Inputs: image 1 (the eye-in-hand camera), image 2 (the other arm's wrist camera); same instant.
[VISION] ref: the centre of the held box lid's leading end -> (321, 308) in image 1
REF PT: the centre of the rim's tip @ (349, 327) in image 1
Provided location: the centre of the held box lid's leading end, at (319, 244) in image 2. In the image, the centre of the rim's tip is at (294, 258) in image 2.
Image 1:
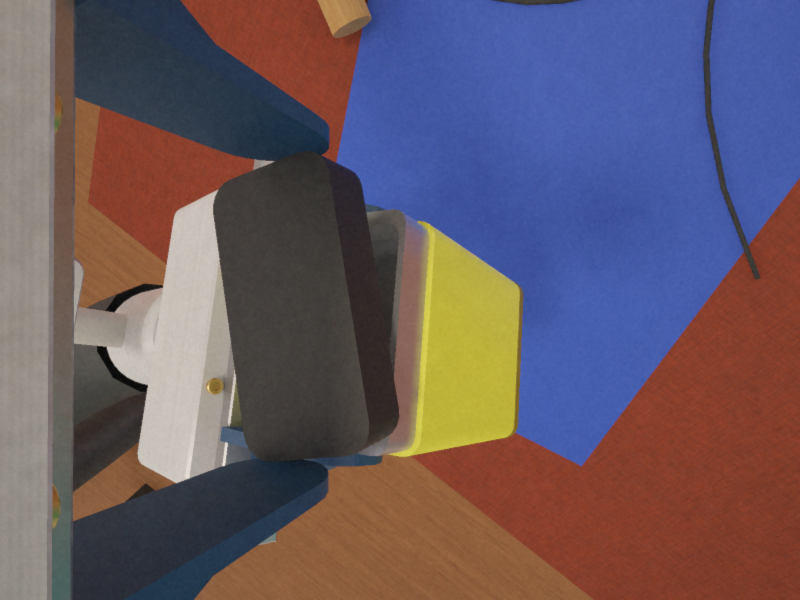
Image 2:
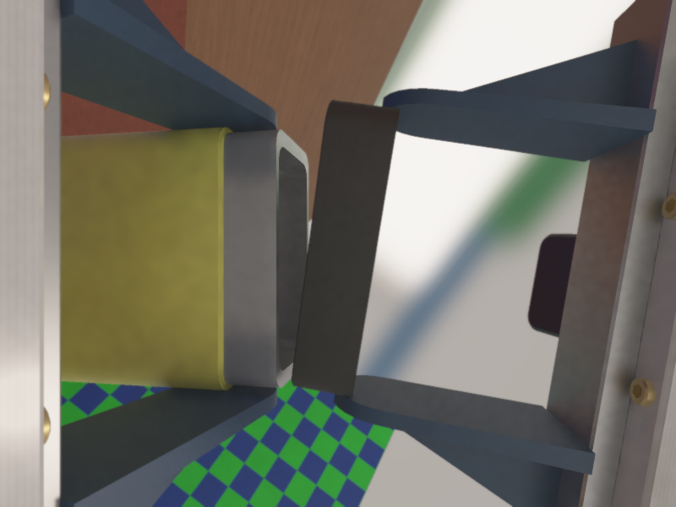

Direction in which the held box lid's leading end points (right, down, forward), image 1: [0.42, 0.01, 0.91]
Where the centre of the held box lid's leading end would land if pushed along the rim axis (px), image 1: (340, 313)
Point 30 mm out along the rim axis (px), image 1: (246, 304)
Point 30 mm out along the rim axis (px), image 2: (426, 258)
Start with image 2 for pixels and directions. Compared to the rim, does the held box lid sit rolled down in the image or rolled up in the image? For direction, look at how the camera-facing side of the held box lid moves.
Down
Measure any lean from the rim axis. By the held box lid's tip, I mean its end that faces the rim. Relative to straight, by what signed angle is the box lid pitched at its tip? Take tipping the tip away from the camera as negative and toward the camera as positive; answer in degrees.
+5°
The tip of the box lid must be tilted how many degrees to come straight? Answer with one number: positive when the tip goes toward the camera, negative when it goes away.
-5°
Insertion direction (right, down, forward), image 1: [0.50, 0.17, 0.85]
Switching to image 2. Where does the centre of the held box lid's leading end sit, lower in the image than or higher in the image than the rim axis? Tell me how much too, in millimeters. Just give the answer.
3 mm higher
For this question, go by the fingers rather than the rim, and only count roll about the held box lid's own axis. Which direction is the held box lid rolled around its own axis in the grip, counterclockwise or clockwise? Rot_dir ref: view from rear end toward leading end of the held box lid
Counterclockwise
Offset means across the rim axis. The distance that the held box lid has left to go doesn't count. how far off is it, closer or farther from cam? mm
closer, 3 mm
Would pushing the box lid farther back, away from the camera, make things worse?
No
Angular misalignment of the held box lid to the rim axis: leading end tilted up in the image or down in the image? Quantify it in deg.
9 degrees up
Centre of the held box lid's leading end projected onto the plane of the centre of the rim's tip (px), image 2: (290, 244)
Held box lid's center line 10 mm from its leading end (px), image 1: (293, 308)
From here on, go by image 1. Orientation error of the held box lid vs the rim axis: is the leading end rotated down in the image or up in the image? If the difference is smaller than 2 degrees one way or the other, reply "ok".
Up
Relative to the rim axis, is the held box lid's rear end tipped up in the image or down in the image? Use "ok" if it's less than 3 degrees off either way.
Down
